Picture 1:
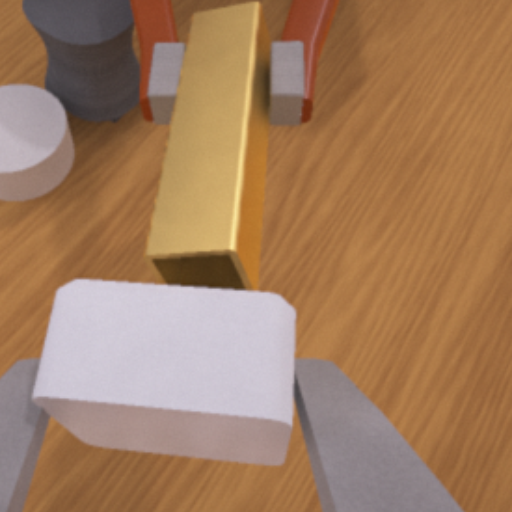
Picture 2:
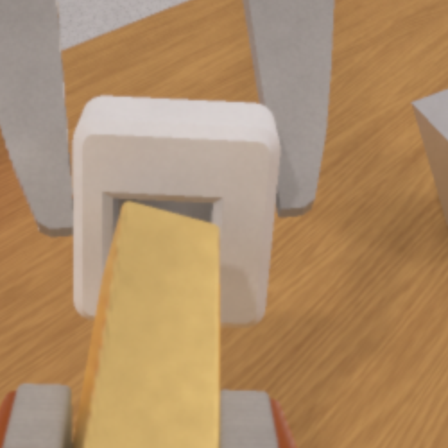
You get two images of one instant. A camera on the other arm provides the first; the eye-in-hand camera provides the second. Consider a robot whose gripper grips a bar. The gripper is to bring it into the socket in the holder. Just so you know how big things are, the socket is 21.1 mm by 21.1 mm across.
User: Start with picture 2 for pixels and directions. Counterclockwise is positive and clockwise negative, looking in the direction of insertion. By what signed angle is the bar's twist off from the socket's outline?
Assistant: -14°
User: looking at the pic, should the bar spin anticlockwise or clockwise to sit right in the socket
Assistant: anticlockwise
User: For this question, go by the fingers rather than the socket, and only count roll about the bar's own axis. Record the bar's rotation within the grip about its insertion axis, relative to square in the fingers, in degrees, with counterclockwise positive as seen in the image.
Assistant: -13°
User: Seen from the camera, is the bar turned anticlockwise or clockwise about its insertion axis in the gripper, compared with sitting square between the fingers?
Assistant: Clockwise
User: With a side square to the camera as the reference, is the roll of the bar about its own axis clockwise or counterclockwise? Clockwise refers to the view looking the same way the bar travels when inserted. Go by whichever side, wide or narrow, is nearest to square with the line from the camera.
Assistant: clockwise
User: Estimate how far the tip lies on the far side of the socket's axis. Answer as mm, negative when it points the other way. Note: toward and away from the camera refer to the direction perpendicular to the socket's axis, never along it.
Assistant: -3.5
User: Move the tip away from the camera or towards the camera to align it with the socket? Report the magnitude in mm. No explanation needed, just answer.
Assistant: away, 3.5 mm
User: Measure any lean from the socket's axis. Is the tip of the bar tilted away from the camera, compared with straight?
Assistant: No
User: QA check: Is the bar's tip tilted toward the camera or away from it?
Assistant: The tip is tilted 7° toward the camera.
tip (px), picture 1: (201, 278)
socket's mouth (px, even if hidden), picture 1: (197, 333)
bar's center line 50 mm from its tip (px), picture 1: (223, 111)
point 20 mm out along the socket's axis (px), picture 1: (207, 246)
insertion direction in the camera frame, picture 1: [-0.12, 0.85, -0.51]
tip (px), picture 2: (159, 255)
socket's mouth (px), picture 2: (160, 250)
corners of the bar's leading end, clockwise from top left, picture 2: (123, 199), (221, 226), (193, 307), (100, 283)
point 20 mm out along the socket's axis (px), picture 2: (157, 290)
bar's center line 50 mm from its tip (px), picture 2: (145, 410)
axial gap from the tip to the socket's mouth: 10.8 mm
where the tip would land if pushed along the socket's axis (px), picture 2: (161, 235)
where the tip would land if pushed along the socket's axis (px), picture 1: (196, 327)
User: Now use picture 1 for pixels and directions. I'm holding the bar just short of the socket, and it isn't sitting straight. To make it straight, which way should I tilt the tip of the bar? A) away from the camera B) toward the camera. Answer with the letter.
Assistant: A
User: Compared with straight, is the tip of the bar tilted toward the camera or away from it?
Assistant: The tip is tilted 7° toward the camera.
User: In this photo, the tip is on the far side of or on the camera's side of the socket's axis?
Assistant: camera's side
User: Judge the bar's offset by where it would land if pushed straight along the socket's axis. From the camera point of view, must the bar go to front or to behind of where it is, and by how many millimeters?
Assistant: To behind, 3.5 mm
